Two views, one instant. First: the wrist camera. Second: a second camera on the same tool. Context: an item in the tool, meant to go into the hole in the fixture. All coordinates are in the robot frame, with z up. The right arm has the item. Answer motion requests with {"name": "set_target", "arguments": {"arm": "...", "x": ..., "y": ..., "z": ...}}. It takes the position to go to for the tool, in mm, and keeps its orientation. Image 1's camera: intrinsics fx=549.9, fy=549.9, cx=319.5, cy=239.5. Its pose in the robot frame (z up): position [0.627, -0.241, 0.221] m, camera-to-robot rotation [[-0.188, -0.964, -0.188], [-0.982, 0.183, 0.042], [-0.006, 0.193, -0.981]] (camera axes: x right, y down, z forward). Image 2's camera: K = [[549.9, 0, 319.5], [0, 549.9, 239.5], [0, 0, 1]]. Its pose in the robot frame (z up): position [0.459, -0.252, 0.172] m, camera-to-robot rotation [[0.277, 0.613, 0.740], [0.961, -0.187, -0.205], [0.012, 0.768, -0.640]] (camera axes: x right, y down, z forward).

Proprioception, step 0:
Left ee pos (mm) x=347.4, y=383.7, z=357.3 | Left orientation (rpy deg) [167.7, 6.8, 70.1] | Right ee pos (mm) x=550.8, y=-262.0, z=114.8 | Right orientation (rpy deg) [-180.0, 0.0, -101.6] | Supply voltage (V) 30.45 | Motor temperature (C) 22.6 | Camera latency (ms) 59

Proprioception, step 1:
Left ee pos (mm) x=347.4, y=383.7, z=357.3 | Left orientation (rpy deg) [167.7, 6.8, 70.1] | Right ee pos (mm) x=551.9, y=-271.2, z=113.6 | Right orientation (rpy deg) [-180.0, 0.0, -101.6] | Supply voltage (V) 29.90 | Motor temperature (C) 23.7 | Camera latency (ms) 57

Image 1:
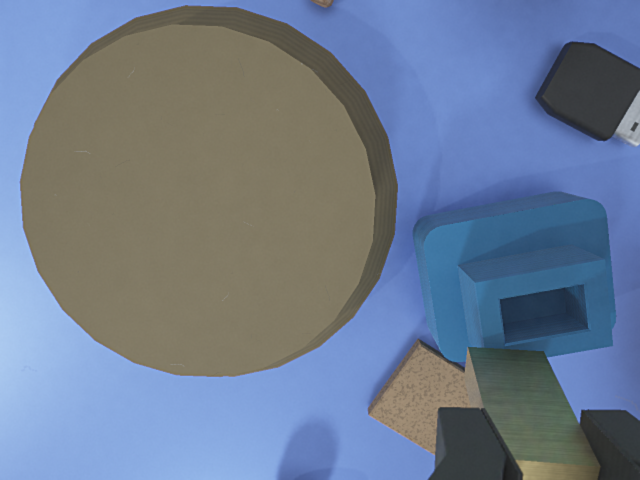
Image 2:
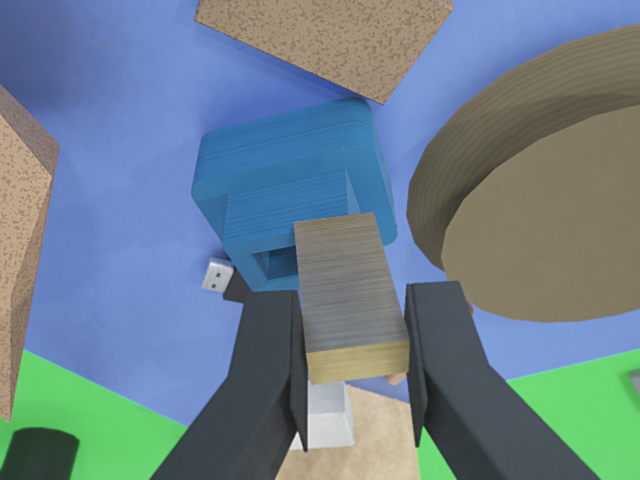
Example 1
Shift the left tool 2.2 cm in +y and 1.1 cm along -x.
{"name": "set_target", "arguments": {"arm": "left", "x": 336.4, "y": 405.7, "z": 357.3}}
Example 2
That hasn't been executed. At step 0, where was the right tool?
x=550.8, y=-262.0, z=114.8
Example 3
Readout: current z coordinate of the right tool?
113.6 mm
